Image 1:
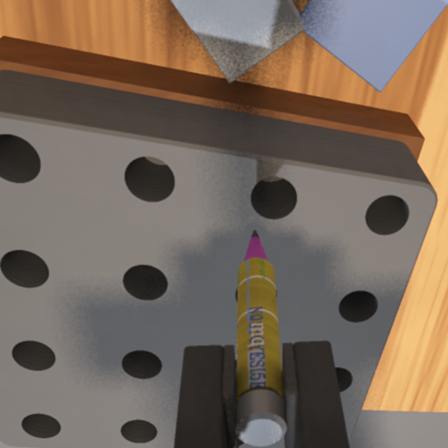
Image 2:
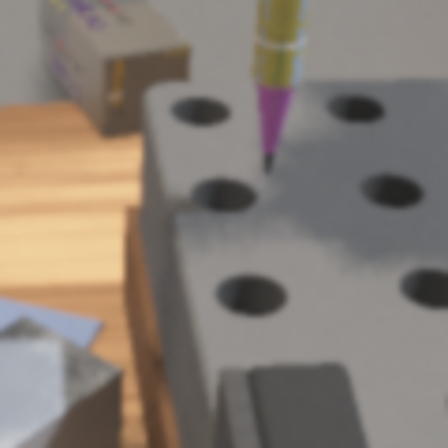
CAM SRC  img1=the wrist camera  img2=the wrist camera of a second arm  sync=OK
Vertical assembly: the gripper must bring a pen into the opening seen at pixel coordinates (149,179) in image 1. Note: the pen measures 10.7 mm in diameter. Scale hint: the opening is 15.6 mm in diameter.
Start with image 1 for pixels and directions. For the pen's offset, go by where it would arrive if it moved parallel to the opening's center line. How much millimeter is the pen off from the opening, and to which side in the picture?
34.7 mm to the right
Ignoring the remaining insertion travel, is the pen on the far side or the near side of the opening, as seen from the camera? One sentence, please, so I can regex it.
It is on the far side.
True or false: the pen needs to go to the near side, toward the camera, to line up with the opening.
True
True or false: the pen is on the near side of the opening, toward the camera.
False
